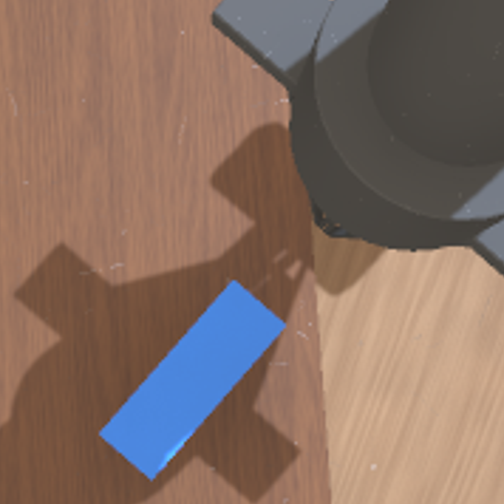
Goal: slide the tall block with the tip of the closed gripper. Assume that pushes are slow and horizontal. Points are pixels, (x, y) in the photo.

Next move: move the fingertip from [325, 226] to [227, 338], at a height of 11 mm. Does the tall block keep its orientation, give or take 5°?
Yes.
